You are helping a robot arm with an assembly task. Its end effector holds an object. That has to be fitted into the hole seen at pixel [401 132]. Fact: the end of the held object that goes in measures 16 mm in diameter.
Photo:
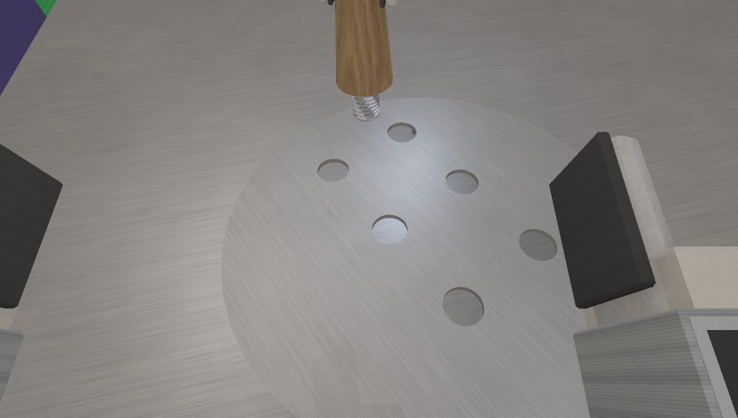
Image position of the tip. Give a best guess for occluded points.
(366, 113)
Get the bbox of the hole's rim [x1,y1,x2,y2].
[387, 122, 416, 142]
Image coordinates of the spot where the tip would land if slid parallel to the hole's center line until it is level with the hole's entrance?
(366, 127)
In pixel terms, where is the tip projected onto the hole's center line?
(402, 117)
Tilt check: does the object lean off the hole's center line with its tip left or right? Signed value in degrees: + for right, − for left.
+1
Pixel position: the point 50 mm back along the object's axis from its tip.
(361, 29)
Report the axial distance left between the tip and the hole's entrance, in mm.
11.2 mm
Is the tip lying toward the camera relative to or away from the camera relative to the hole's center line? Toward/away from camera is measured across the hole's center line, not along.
away
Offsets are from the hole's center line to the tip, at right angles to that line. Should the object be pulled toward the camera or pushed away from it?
pulled
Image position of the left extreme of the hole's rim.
(387, 132)
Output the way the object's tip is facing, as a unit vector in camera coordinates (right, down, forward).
[0.04, 0.60, 0.80]
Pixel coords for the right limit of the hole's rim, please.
(416, 132)
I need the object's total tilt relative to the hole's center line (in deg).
1 degree
